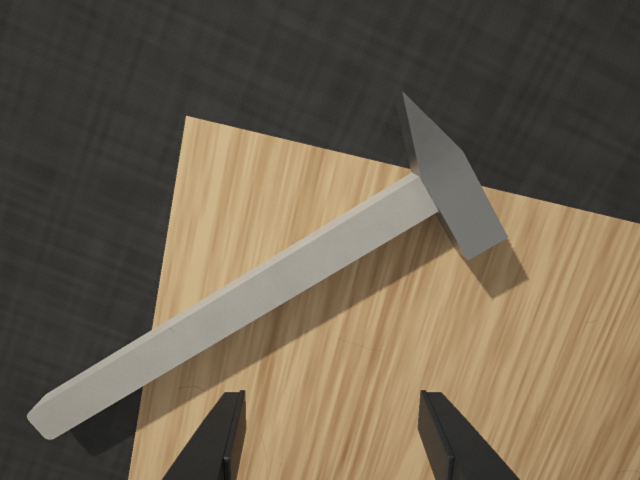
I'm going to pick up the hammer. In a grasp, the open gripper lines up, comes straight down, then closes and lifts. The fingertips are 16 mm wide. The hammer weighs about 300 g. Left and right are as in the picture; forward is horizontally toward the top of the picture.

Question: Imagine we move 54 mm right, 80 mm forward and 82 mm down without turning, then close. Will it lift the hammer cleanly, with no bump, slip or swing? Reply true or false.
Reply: true

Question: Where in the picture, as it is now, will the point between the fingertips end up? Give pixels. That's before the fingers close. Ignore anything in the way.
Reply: [436, 165]

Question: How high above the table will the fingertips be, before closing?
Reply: 7 mm

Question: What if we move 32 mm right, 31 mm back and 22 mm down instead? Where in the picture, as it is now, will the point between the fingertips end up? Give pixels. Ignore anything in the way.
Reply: [404, 440]

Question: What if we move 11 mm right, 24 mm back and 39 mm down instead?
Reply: [351, 404]
